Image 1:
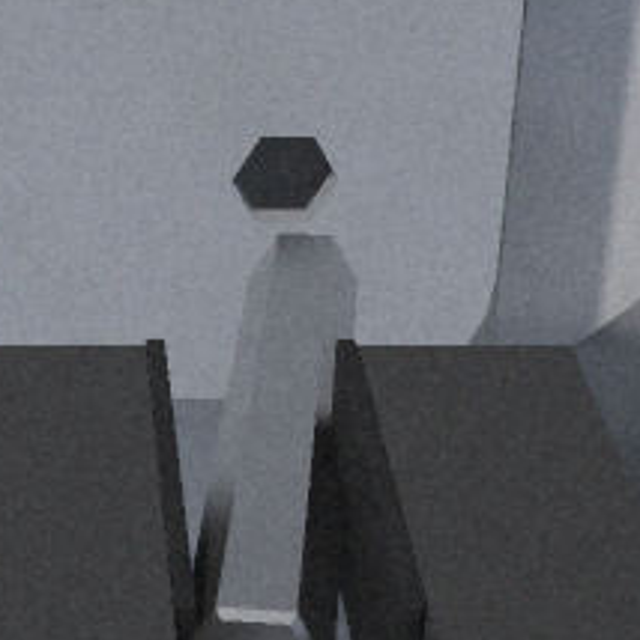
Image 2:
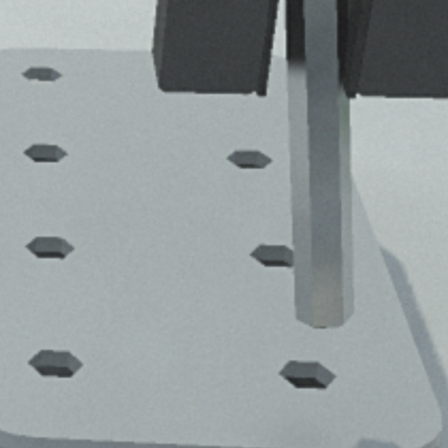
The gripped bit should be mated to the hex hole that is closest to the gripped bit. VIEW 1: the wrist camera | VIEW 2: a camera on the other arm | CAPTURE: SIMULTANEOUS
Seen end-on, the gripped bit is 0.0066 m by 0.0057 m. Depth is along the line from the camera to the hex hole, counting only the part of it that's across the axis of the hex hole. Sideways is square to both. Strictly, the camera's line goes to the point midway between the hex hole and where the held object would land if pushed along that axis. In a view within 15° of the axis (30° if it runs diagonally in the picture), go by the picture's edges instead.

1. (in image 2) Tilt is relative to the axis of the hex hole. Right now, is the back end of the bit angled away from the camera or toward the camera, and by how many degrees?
Away from the camera, 5 degrees
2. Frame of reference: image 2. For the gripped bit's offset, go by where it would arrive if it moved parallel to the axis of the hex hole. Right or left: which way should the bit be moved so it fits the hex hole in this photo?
left
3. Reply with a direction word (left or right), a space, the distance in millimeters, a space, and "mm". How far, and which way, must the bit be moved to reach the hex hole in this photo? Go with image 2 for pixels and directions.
left 1 mm
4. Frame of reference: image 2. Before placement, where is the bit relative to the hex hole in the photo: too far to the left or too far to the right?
It's too far to the right.
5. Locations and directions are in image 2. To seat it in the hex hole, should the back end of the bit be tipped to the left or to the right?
right
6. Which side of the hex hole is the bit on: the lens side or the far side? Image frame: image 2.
the lens side
